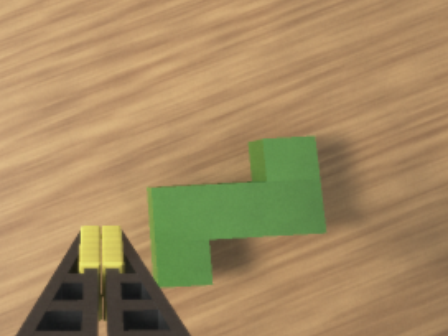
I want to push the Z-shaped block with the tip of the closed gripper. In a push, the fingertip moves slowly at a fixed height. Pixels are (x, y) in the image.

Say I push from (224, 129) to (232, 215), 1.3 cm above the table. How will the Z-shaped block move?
It slides along with almost no turn.
